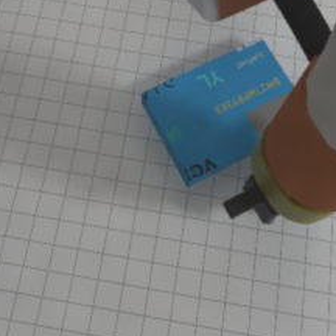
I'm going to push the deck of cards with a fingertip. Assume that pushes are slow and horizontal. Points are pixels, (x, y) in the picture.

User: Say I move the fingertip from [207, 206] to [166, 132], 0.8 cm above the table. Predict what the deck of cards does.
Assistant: It slides, and turns clockwise by about 40° (seen from above).

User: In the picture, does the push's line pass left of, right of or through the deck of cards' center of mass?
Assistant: Left of it

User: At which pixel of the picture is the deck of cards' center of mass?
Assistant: [225, 110]

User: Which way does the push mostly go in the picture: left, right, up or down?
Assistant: up
